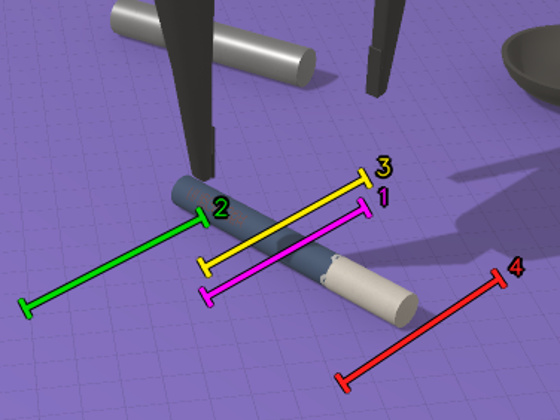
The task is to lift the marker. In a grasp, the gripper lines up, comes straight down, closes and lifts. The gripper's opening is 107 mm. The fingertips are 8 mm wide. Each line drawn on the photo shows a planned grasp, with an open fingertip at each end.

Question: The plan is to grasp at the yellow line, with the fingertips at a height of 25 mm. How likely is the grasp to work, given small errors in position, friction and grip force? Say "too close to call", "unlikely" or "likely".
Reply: unlikely
